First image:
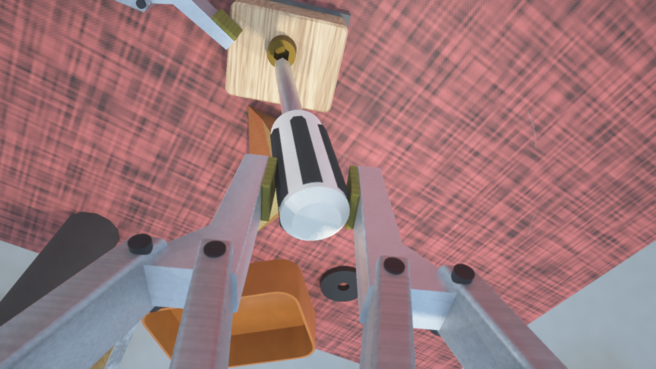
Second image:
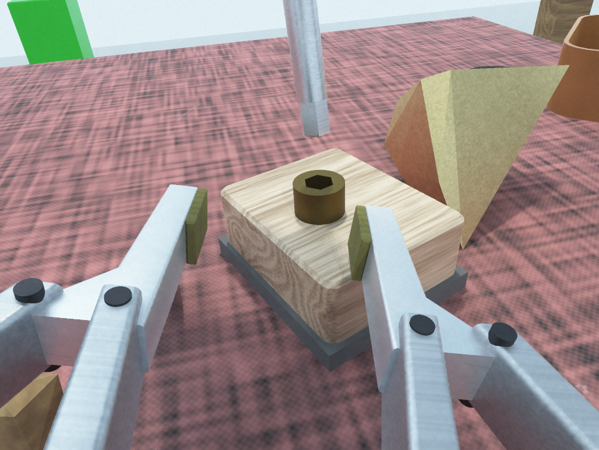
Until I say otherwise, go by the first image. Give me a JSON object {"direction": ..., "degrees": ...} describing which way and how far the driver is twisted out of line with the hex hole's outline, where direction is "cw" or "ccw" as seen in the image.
{"direction": "ccw", "degrees": 5}

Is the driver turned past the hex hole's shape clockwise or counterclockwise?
counterclockwise

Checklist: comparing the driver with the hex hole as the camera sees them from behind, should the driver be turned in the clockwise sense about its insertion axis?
Yes

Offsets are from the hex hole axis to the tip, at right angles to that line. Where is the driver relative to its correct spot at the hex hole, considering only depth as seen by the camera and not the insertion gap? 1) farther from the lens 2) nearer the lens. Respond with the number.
1

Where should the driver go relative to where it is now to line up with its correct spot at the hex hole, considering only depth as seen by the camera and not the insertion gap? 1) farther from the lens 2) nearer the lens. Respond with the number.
2

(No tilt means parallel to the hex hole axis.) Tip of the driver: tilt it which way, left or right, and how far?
8° to the right

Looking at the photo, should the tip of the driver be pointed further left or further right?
It should be pointed further right.

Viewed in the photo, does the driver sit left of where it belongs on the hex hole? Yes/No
No
